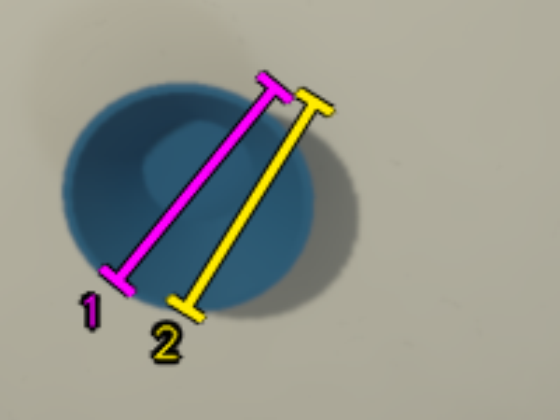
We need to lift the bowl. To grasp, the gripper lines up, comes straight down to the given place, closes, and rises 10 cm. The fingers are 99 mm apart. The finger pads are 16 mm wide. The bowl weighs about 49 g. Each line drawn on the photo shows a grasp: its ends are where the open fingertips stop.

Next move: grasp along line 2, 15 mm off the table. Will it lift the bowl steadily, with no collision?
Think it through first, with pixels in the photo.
Open fingertips: (186, 308) and (314, 102)
Way in: clear.
The fingers overlap it by 18 mm from their tips.
Width at the pads: 82 mm
Once gripped, the pads press on it about 20° from head-on.
Weight: about 49 g
Center of mass: (194, 183), 23 mm horizontally from the middle of where it's gripped
The pads can hold that.
Answer: Yes.
